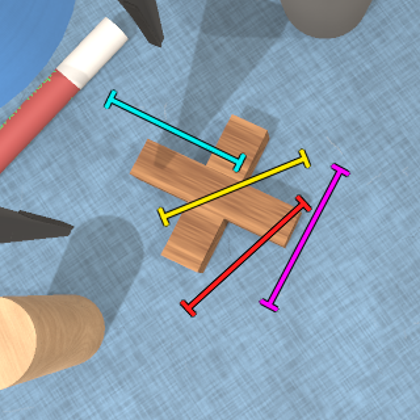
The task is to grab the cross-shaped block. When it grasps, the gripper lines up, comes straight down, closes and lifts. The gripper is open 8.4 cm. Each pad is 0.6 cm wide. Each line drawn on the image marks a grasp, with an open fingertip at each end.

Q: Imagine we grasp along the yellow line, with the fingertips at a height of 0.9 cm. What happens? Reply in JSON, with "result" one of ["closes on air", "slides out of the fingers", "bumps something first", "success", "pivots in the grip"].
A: {"result": "success"}
